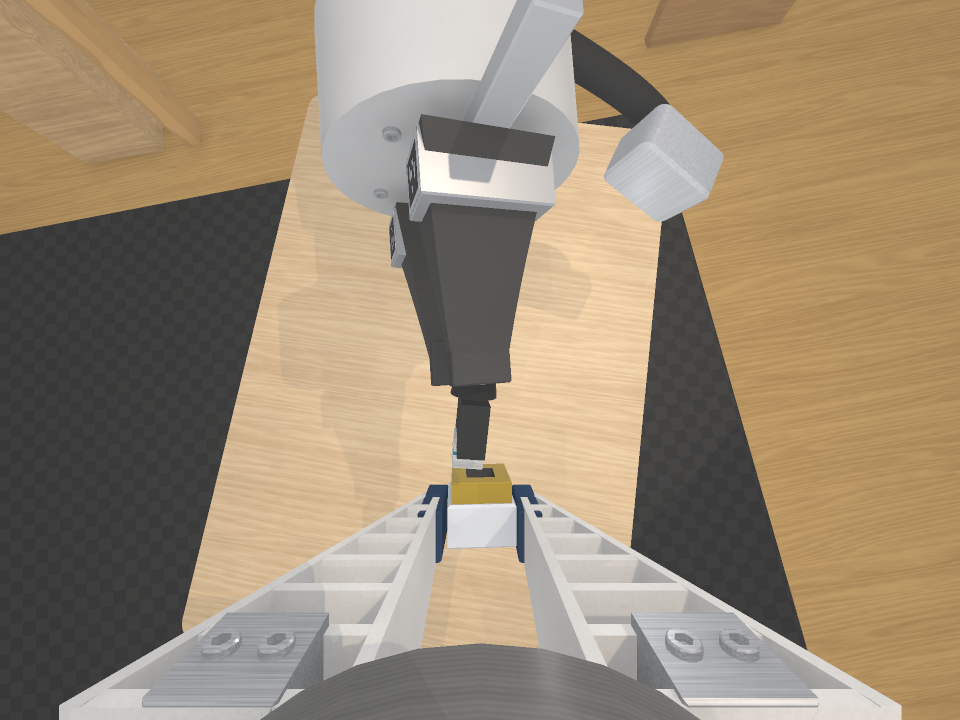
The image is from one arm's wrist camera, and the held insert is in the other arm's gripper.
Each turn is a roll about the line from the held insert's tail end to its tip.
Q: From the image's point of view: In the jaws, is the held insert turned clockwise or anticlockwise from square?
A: clockwise
